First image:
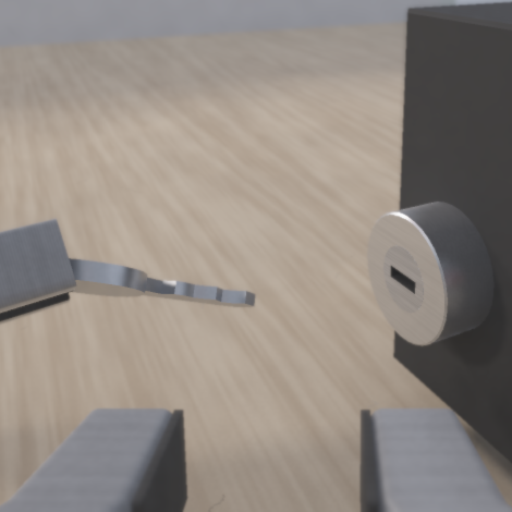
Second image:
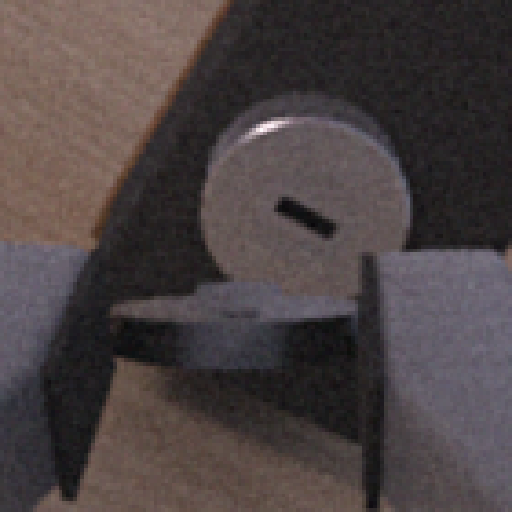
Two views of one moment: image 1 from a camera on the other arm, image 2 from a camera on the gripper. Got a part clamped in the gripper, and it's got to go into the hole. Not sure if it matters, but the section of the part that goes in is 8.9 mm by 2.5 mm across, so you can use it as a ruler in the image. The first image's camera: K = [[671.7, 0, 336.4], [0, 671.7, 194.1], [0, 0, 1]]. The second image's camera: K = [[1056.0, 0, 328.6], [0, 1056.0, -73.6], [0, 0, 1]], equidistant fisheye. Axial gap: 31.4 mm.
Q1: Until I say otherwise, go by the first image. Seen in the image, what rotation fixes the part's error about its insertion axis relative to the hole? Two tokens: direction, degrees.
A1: clockwise 31.7

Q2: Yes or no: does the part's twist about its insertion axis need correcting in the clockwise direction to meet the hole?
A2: Yes

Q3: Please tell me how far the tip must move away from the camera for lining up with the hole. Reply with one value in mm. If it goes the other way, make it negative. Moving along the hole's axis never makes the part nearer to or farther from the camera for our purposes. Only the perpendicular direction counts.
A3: -7.8

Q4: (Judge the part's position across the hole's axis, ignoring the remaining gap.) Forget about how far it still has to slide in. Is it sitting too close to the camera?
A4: No

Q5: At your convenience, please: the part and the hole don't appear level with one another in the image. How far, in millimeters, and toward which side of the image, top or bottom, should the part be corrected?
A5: Toward the bottom, 4.3 mm

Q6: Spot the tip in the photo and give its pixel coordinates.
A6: (252, 300)

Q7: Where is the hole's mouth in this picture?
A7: (402, 279)

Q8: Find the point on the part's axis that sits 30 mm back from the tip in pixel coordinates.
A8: (102, 280)

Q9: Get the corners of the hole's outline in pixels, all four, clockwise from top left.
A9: (391, 264), (415, 282), (415, 294), (390, 276)

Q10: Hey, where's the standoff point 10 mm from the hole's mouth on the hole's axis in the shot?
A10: (363, 290)

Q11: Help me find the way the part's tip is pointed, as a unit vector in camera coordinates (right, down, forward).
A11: [0.88, 0.19, 0.42]

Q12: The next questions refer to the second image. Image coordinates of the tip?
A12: (241, 292)

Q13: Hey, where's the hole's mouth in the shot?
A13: (306, 217)

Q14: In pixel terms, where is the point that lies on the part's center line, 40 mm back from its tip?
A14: (238, 340)

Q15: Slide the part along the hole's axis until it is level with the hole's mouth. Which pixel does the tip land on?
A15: (249, 191)

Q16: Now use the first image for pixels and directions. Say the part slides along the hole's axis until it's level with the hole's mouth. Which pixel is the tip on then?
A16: (380, 265)

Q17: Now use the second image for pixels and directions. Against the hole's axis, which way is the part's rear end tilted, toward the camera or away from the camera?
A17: Toward

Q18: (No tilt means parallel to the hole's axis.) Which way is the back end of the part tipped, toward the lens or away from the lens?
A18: Toward the lens
